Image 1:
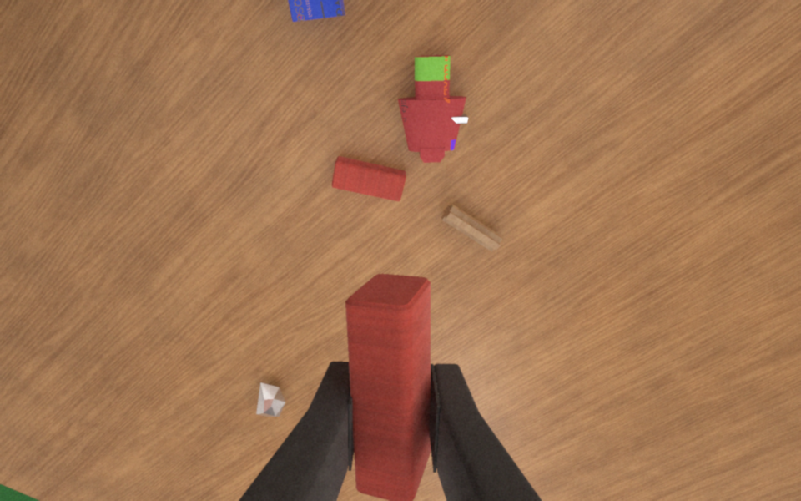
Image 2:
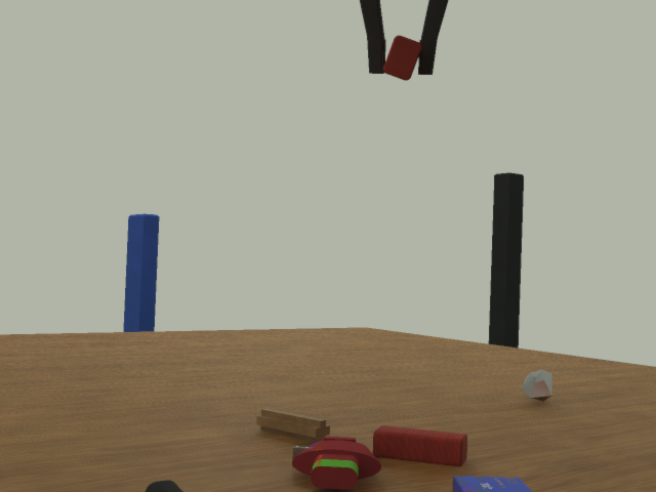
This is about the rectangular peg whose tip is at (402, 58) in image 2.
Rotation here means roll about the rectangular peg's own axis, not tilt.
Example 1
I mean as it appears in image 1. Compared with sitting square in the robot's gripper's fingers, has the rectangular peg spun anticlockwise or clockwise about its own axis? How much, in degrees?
18 degrees clockwise
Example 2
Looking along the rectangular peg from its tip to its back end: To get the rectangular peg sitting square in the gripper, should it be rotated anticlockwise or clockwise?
anticlockwise
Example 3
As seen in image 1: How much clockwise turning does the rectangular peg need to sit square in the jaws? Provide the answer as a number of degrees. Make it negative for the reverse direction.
-18
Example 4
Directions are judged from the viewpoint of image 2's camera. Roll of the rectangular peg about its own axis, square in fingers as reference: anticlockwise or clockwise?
clockwise
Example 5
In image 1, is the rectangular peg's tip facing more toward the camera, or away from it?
toward
